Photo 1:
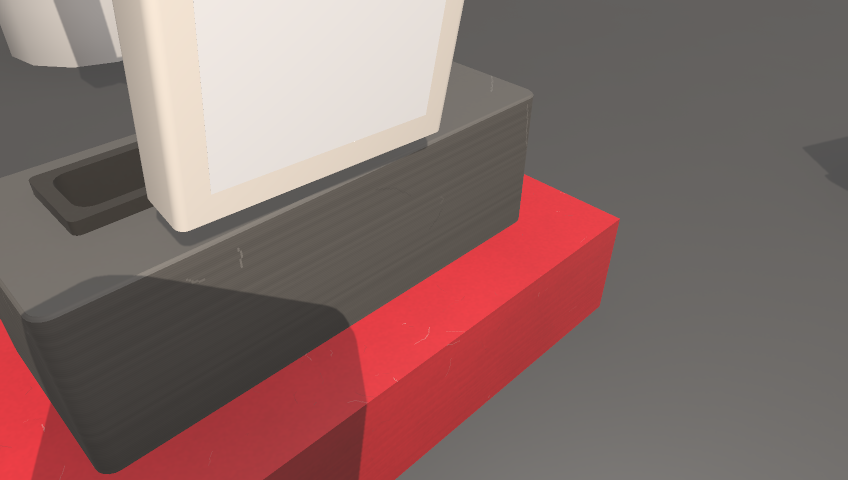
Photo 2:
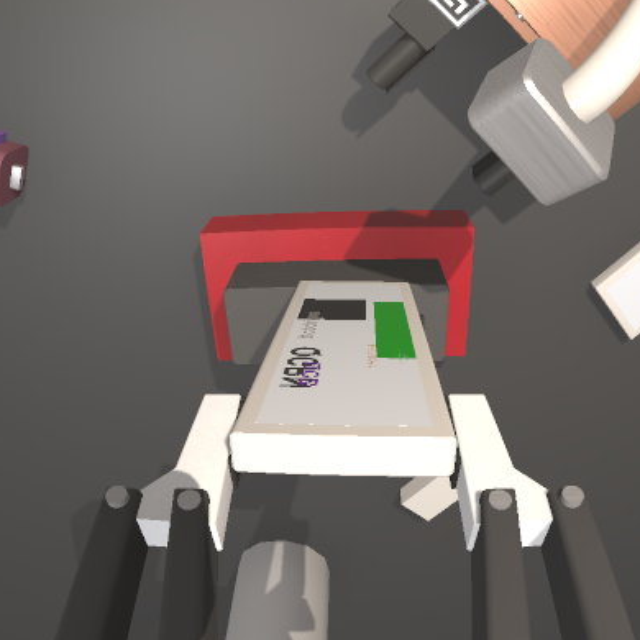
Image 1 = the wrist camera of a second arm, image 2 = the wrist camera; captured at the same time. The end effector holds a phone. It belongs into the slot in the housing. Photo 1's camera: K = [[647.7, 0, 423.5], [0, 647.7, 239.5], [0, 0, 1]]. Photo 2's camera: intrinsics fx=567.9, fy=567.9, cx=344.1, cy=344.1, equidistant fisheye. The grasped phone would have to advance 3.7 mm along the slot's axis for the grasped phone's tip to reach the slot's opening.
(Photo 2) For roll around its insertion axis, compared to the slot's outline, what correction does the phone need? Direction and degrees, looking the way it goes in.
Counterclockwise 1.7°
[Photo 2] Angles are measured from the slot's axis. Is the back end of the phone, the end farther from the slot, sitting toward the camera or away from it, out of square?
Toward the camera
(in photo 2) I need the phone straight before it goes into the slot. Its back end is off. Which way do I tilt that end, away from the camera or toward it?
Away from the camera.
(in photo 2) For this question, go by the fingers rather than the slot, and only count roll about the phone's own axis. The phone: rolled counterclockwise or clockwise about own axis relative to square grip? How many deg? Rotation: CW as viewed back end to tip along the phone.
0.3° clockwise
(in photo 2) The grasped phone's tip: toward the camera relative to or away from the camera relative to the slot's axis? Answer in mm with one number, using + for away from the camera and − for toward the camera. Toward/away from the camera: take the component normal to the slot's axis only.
-22.4
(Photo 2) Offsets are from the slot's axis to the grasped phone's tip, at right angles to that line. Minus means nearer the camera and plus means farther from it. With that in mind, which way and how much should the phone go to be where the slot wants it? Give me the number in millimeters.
+22.4 mm
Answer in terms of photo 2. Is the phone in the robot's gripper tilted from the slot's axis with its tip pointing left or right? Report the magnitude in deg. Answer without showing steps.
0.9° right
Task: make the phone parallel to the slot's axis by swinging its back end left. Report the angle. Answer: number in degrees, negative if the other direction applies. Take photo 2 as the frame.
-0.9
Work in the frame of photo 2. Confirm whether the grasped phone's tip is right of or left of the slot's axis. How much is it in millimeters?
3.8 mm left
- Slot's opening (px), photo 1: [212, 140]
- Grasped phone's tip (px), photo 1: [309, 161]
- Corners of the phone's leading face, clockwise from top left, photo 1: [150, 198], [404, 108], [436, 132], [181, 233]
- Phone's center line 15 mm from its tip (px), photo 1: [313, 70]
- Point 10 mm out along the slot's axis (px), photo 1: [200, 84]
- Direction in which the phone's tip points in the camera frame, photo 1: [-0.15, 0.72, 0.67]
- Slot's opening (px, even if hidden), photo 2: [363, 334]
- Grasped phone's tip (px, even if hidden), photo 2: [354, 292]
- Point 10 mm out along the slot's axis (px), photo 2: [364, 346]
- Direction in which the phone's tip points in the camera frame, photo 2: [0.03, -0.34, 0.94]
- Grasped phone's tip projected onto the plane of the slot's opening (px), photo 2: [354, 288]
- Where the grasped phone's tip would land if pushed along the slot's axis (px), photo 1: [312, 183]
